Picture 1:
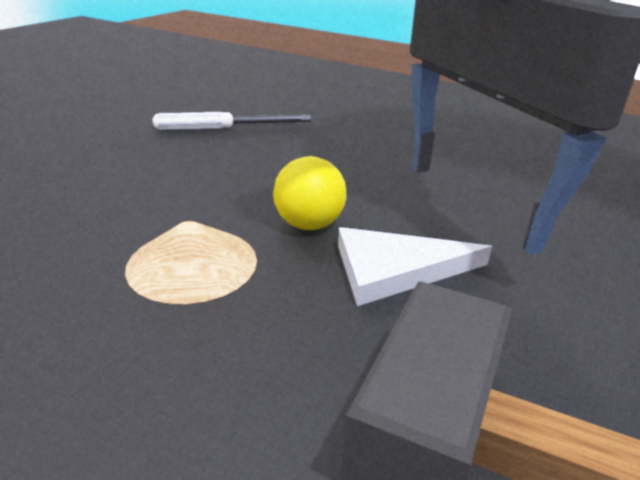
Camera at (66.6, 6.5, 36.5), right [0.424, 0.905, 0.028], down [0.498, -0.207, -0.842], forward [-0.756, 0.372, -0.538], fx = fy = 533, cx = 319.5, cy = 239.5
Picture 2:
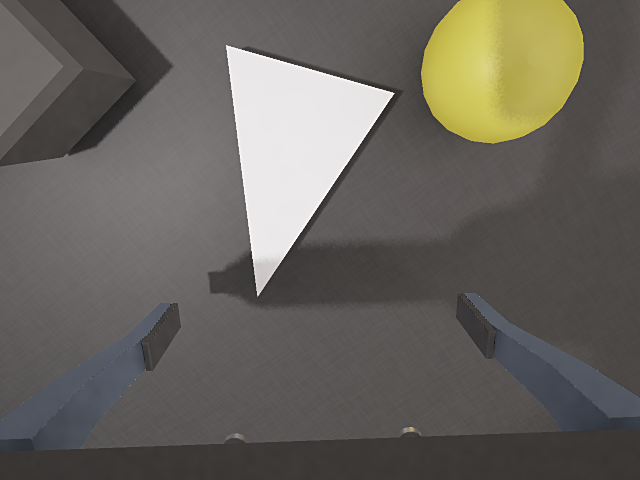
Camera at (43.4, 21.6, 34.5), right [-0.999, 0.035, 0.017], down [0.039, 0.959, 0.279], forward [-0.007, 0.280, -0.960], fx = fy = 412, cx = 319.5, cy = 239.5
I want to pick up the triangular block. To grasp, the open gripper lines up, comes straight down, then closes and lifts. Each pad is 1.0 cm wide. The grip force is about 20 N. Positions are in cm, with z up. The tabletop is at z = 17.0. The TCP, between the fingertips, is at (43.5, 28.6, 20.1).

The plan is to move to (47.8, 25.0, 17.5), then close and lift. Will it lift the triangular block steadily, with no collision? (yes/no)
yes

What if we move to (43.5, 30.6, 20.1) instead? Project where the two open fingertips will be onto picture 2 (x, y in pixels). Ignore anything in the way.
(186, 359) and (453, 350)

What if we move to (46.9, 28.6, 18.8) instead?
(106, 303) and (363, 295)

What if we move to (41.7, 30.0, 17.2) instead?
(242, 312) and (472, 304)
